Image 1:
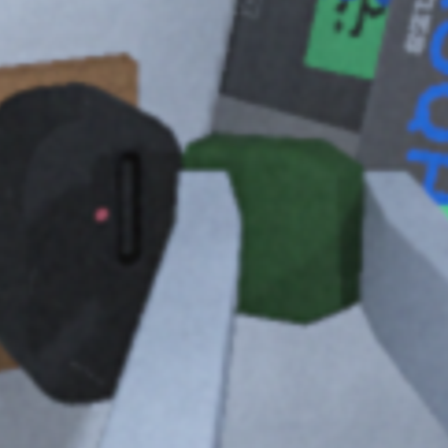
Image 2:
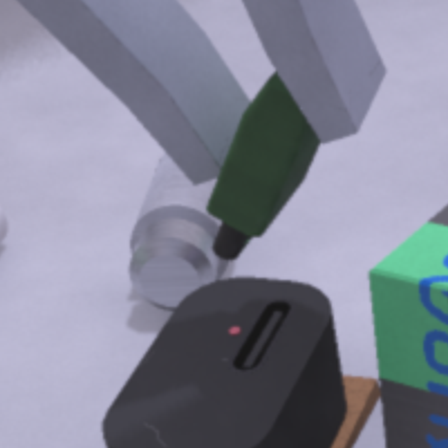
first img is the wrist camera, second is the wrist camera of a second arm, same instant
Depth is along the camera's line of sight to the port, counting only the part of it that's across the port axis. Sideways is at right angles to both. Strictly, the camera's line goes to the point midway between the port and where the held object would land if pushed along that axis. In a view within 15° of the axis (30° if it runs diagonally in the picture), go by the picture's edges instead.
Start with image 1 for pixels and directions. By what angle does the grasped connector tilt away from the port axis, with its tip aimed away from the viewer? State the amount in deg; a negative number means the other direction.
-18
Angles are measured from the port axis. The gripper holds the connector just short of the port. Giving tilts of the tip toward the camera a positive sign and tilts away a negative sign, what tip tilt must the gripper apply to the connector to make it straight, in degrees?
-18°
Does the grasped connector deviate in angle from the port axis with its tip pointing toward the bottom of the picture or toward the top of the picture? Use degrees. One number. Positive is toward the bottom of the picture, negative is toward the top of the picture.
22
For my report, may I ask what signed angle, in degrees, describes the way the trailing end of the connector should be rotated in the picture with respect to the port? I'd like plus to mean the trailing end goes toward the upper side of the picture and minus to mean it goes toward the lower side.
-22°
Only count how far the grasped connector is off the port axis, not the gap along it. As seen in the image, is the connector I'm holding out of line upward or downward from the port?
upward
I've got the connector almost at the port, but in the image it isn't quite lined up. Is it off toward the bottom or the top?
top
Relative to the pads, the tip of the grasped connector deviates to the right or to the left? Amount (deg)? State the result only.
49° left
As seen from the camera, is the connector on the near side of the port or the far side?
near
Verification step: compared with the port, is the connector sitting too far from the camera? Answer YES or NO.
NO
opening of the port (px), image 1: [128, 209]
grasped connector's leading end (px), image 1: [161, 215]
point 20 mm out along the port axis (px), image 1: [181, 246]
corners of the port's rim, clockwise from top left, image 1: [115, 153], [142, 149], [141, 263], [115, 267]
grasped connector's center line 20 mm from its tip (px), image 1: [269, 227]
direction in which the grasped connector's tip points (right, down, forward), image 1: [-0.76, -0.10, 0.65]
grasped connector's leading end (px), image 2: [240, 231]
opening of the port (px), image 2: [262, 335]
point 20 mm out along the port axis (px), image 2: [244, 241]
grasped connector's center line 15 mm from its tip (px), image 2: [269, 163]
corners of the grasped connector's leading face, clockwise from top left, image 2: [248, 200], [272, 212], [232, 265], [207, 251]
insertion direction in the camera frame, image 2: [0.06, 0.75, 0.65]
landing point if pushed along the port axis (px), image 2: [257, 316]
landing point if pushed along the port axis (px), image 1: [113, 183]
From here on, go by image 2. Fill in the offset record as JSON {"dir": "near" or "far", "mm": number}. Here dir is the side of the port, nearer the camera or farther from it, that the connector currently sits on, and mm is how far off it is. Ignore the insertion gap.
{"dir": "far", "mm": 5.9}
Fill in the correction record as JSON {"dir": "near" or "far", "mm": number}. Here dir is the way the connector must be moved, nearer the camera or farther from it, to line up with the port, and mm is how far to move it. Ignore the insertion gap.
{"dir": "near", "mm": 5.9}
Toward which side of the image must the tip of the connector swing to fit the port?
Right
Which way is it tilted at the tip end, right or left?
left
